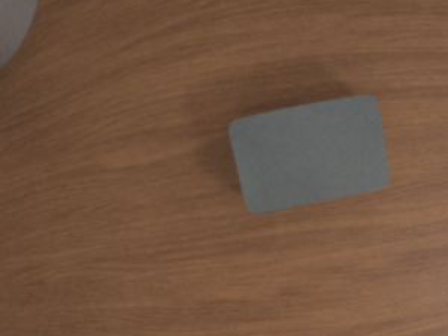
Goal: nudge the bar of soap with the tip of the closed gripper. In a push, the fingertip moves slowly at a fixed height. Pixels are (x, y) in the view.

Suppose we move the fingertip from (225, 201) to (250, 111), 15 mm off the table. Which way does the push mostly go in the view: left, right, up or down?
up

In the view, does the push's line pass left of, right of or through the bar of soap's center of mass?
Left of it

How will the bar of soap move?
It slides, and turns clockwise by about 25° (seen from above).
